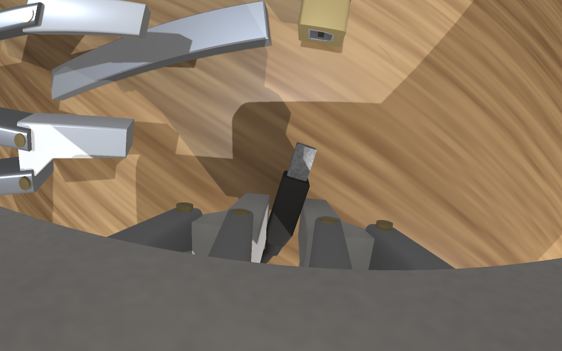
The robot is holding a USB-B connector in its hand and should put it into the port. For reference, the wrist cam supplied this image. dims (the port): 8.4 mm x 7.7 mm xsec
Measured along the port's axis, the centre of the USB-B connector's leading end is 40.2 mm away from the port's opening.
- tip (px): [306, 145]
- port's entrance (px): [320, 36]
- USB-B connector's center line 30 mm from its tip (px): [281, 221]
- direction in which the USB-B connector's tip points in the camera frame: [0.30, -0.94, -0.19]
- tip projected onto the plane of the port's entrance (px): [323, 39]
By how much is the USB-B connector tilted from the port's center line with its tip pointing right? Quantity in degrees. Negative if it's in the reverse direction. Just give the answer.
8
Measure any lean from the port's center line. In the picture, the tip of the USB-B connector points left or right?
right
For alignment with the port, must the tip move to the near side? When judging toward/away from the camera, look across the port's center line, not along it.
yes
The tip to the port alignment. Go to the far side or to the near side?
near side
